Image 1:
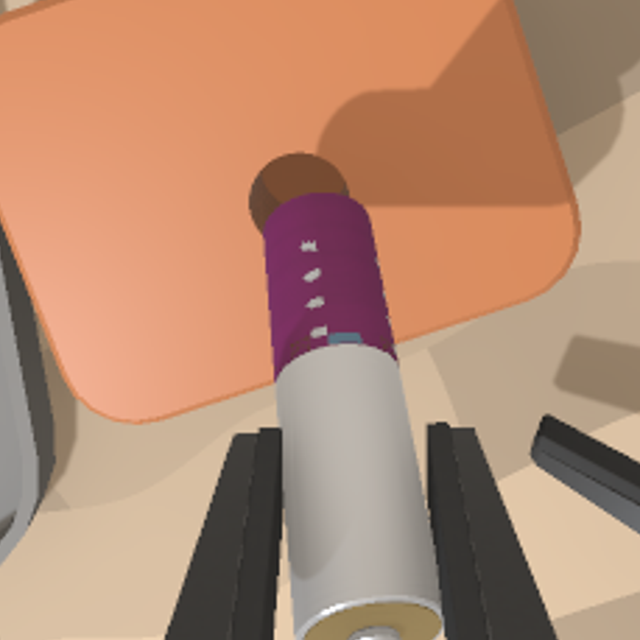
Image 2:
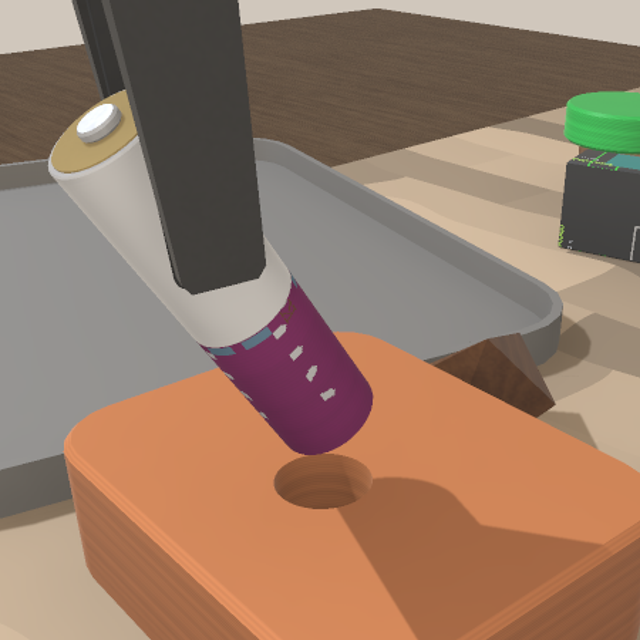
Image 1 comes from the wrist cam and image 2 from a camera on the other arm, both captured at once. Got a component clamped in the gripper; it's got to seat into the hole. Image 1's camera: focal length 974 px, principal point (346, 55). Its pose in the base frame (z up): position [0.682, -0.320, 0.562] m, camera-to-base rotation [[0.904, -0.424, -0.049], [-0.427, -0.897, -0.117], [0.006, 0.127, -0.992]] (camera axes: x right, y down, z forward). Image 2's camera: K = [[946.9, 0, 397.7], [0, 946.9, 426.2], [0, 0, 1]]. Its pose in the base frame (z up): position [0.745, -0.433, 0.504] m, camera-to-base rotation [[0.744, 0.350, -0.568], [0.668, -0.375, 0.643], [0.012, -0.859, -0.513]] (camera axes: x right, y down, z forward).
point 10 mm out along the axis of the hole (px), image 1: (296, 222)
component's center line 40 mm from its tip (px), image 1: (357, 528)
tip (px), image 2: (328, 414)
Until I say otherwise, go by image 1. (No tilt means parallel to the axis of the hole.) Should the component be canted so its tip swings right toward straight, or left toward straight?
Right
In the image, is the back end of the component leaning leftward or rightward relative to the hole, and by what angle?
Rightward, 10°
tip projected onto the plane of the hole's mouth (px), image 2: (330, 490)
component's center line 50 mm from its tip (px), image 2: (103, 128)
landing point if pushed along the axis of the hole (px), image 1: (319, 201)
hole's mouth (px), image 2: (323, 480)
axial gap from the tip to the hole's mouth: 13 mm
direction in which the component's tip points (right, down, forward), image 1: [-0.13, -0.61, 0.78]
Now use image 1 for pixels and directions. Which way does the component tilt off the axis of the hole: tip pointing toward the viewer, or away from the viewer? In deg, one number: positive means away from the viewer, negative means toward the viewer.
-30
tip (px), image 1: (317, 228)
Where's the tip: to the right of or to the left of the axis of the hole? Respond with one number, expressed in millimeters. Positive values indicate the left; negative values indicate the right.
-3
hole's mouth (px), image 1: (299, 202)
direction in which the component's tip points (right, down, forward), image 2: [0.41, 0.58, 0.70]
